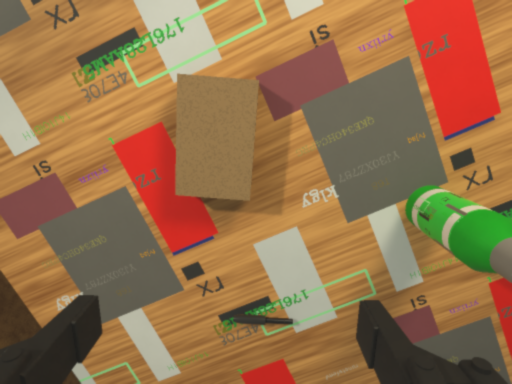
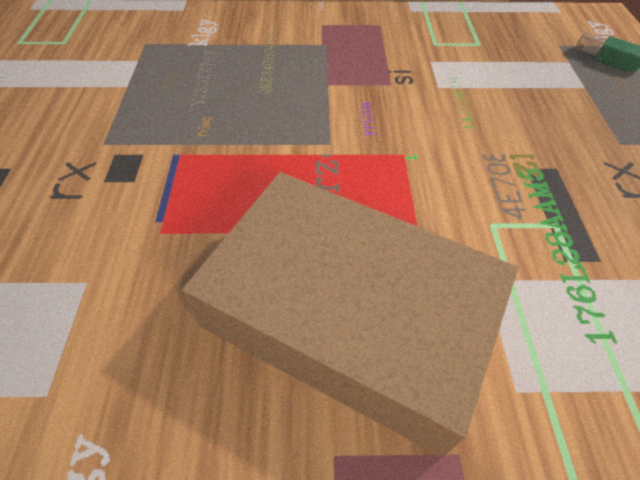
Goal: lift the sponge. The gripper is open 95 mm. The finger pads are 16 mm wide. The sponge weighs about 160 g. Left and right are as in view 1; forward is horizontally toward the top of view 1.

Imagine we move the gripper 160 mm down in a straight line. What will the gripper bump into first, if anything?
Nothing
